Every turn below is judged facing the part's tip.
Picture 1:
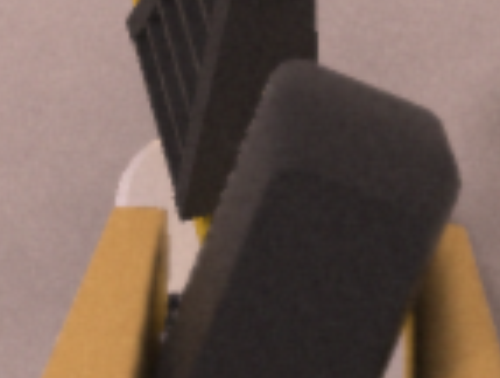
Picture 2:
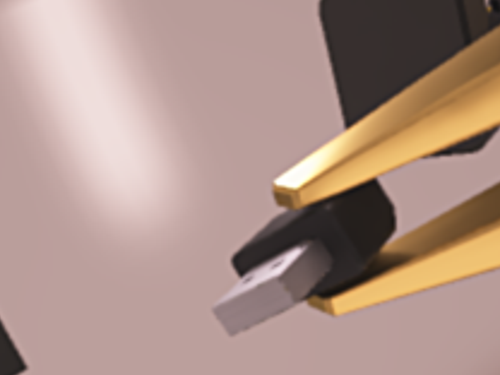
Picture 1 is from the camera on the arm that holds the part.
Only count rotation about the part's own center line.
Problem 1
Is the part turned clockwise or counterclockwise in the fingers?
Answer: counterclockwise

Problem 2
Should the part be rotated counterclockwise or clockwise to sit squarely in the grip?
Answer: clockwise
